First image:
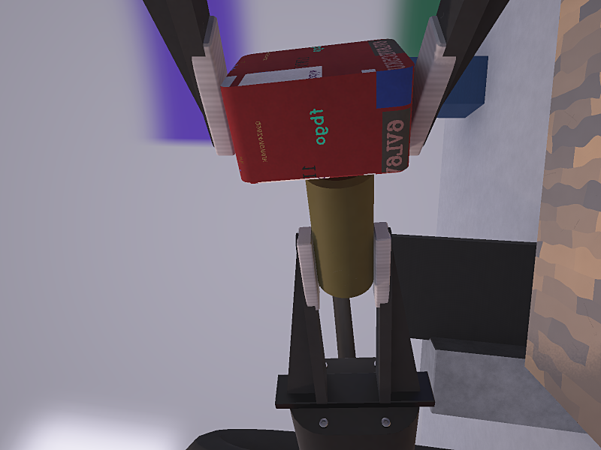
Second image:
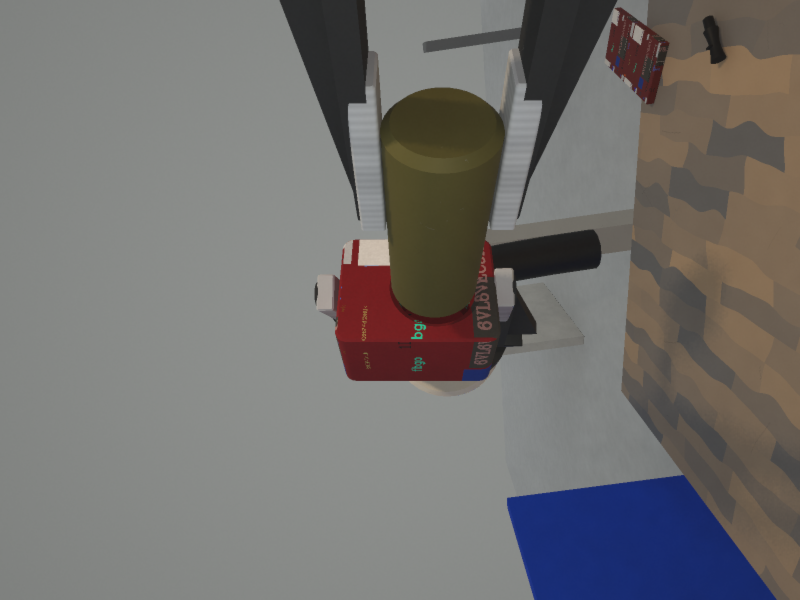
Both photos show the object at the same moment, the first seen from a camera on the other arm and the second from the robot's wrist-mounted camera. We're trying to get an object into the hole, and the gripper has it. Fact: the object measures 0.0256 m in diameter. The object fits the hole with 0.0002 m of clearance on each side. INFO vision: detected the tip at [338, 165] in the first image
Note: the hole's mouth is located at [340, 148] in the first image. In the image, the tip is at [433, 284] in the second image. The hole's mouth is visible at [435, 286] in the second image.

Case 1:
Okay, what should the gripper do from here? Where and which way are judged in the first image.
Move the object 1.1 mm right and 5.3 mm to the near side. Then slide it straight in.
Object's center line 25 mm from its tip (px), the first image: [341, 219]
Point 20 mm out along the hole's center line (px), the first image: [343, 198]
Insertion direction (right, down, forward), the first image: [-0.11, -0.81, -0.58]
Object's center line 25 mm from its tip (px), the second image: [436, 231]
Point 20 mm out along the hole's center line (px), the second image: [437, 247]
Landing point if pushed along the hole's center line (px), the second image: [432, 300]
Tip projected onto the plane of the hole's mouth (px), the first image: [337, 142]
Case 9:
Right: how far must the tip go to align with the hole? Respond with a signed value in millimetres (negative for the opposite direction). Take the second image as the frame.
0.7
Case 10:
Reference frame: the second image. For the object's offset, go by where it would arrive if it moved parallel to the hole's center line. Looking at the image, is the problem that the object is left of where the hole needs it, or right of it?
It's left of it.
